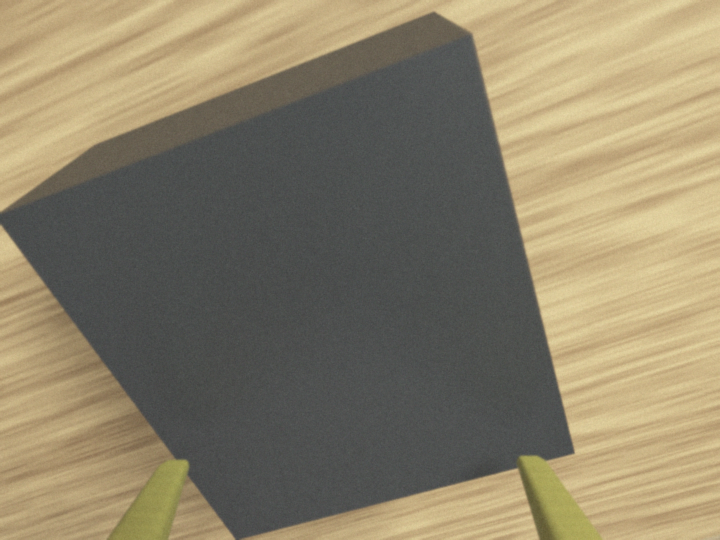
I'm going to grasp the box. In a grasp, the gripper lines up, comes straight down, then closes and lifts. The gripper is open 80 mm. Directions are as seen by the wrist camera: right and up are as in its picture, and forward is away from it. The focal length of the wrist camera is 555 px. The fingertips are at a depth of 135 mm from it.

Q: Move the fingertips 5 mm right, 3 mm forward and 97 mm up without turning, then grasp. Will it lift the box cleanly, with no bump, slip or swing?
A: No
